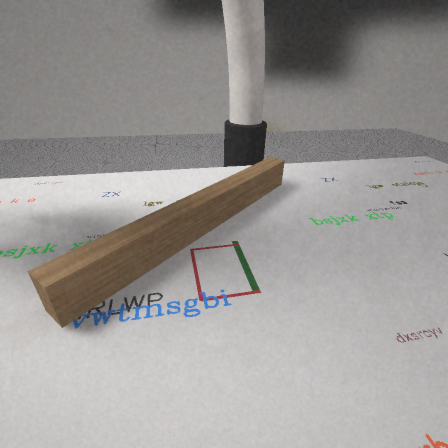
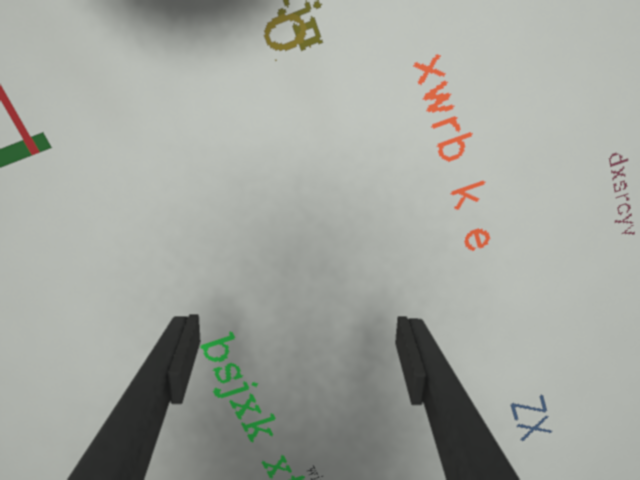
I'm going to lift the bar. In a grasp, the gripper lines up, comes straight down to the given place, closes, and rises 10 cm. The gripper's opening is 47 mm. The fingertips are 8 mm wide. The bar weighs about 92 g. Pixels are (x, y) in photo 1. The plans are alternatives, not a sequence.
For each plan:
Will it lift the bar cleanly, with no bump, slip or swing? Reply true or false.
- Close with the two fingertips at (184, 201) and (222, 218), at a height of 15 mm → true
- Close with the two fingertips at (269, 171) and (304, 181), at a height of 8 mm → false
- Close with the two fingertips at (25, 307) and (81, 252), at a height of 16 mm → false
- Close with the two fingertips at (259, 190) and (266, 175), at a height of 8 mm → false
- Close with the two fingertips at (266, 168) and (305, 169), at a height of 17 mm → false
